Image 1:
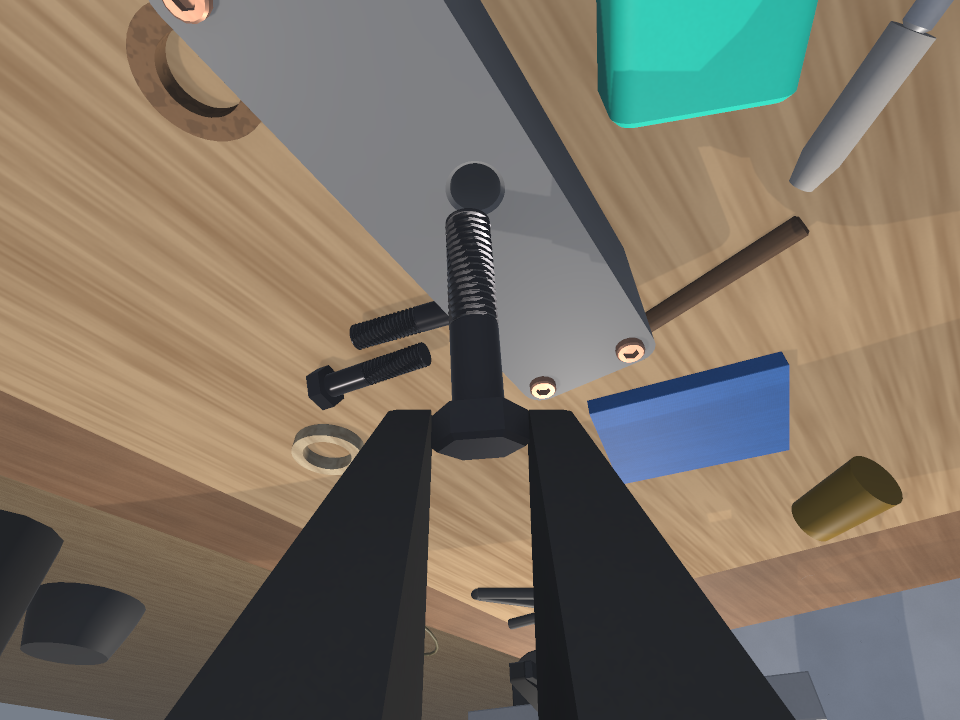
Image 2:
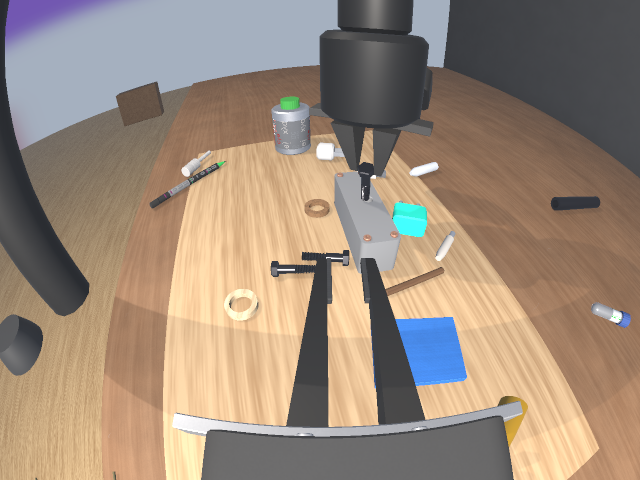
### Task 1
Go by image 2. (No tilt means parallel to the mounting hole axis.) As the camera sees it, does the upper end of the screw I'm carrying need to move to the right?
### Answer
Yes
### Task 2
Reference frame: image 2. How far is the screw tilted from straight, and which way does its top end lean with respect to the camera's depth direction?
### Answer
19 degrees, top end toward the camera
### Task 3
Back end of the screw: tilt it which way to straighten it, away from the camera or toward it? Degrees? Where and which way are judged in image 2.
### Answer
Away from the camera, 19°
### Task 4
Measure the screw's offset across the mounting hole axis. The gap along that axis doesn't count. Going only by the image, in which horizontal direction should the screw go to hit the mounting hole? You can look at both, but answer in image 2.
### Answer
Rightward
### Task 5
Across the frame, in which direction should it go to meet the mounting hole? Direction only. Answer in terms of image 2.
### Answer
right
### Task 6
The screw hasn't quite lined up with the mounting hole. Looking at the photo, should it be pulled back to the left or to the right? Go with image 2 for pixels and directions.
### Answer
It should be pulled back to the right.
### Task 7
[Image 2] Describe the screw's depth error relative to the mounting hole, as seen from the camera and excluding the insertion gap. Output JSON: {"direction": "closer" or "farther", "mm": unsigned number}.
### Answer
{"direction": "closer", "mm": 3.7}
